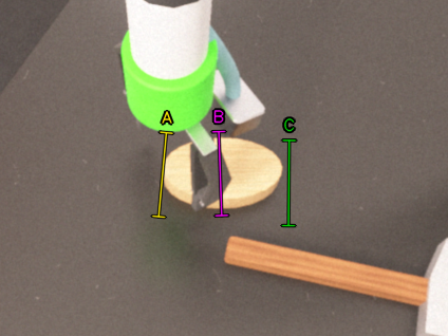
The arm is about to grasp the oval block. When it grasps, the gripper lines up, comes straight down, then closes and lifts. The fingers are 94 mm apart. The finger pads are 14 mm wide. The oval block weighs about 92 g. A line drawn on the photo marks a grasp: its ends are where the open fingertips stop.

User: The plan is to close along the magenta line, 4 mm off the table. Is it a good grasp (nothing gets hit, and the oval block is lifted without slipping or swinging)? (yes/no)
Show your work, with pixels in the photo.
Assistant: Open fingertips: (221, 215) and (218, 131)
Way in: clear.
The fingers overlap it by 22 mm from their tips.
Width at the pads: 66 mm
Once gripped, the pads press on it head-on.
Weight: about 92 g
Center of mass: (221, 173), 1 mm horizontally from the middle of where it's gripped
The pads can hold that.
Answer: yes
